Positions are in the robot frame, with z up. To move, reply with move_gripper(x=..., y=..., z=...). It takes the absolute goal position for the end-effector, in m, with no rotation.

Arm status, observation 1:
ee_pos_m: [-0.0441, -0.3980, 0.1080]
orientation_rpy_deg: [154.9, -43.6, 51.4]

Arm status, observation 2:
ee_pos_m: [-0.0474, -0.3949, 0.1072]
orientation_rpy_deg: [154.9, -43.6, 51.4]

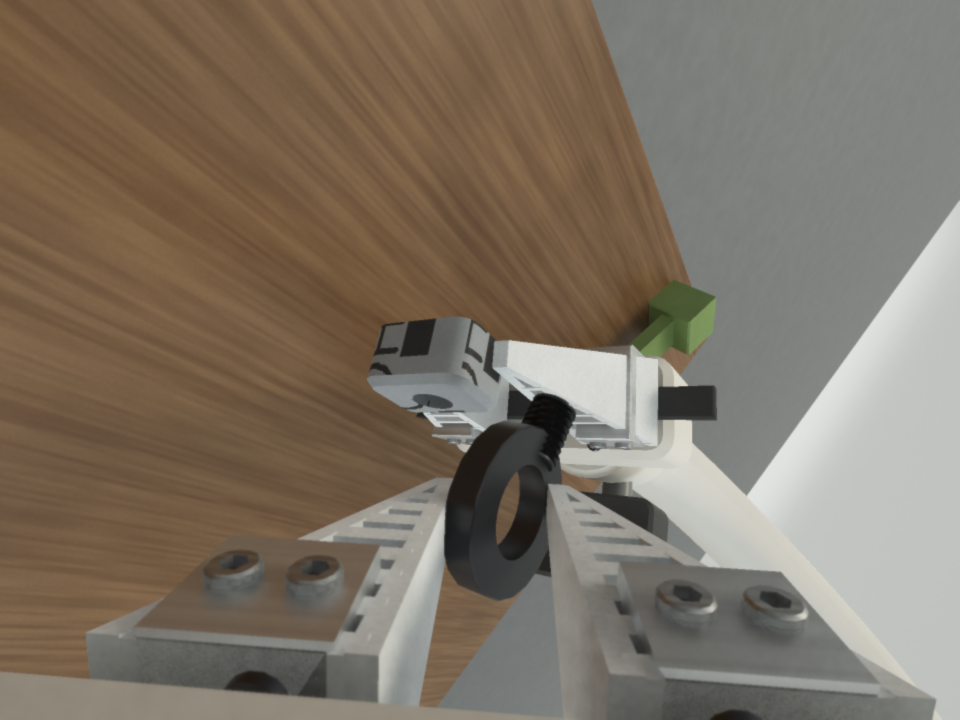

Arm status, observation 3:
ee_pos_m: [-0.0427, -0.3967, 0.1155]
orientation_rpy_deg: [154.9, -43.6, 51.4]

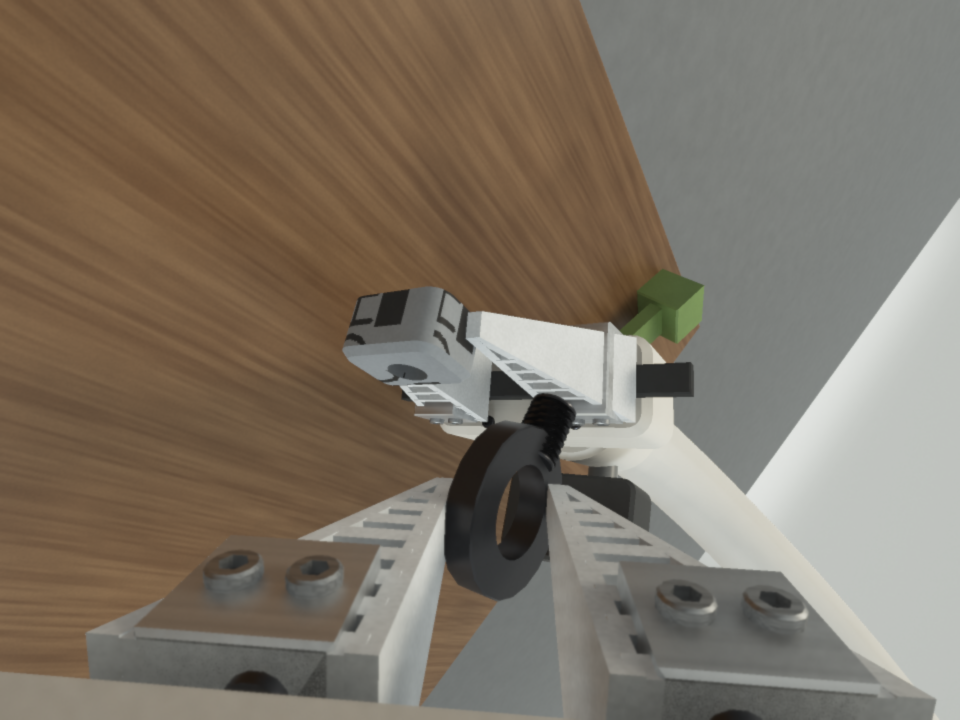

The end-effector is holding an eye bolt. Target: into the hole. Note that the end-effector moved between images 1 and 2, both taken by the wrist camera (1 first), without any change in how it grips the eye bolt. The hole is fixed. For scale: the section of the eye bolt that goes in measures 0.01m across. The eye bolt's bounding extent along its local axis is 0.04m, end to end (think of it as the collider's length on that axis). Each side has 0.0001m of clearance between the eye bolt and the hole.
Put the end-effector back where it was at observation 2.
move_gripper(x=-0.0474, y=-0.3949, z=0.1072)
